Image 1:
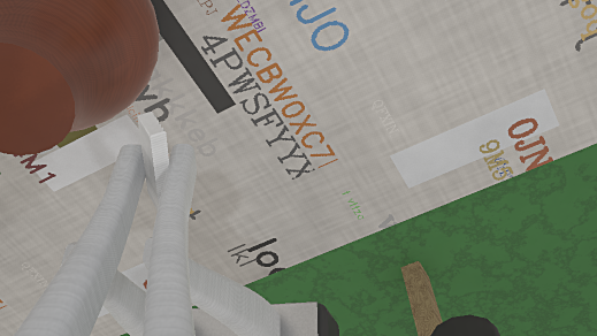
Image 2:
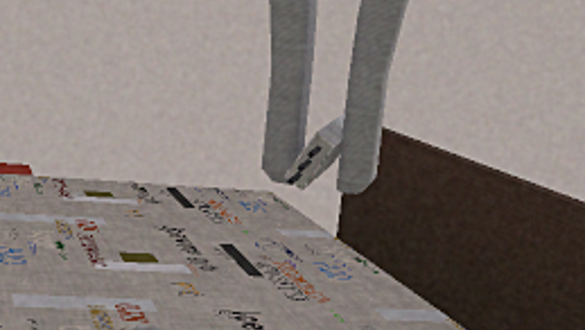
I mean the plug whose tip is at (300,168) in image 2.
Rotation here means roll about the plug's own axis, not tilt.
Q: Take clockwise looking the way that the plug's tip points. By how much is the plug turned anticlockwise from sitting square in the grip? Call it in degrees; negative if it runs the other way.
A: 30

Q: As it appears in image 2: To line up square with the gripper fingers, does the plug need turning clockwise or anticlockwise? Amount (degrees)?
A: anticlockwise, 30°
